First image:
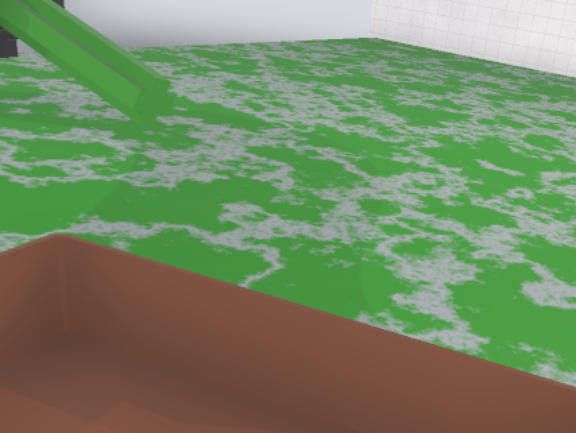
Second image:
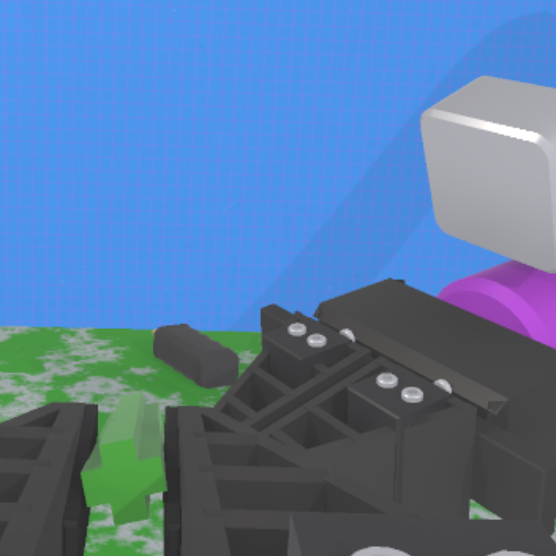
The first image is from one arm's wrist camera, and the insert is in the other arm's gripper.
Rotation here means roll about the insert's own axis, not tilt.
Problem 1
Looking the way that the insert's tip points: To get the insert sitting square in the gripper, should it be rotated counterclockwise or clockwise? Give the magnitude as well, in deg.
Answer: clockwise, 13.3°
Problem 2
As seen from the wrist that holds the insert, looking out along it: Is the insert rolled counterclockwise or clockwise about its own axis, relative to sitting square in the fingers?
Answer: counterclockwise
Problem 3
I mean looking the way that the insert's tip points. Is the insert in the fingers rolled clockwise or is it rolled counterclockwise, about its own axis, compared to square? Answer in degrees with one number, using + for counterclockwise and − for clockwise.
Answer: 13.3
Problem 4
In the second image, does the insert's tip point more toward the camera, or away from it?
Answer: away
